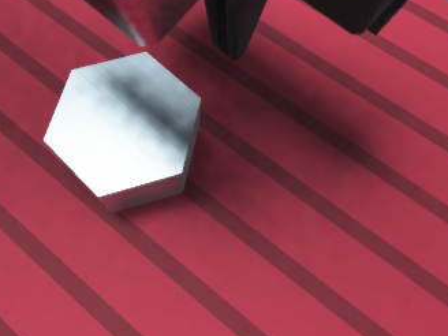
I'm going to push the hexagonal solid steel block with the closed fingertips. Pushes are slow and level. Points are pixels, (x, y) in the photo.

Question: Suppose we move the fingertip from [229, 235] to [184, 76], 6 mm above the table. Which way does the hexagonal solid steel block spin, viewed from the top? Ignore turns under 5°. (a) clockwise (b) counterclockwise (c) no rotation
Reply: b
